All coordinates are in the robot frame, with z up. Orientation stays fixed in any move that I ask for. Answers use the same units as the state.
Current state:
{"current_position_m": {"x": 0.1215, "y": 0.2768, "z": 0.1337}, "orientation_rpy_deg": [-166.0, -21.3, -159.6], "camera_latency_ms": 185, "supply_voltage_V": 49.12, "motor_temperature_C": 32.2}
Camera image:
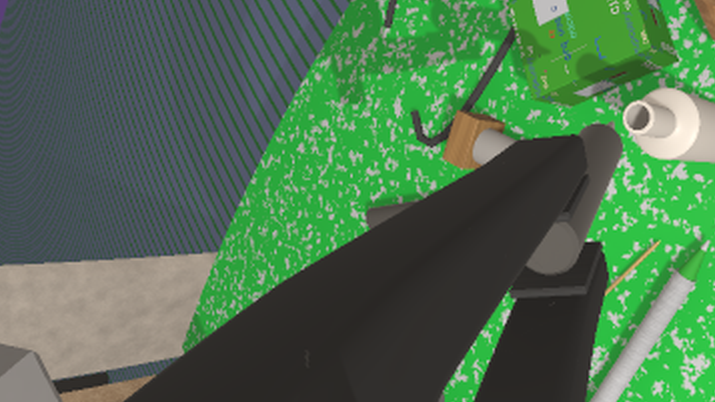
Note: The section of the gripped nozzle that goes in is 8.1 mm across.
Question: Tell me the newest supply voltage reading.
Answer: 49.12 V
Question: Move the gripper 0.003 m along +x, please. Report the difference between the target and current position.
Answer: {"x": 0.0030, "y": 0.0000, "z": 0.0000}
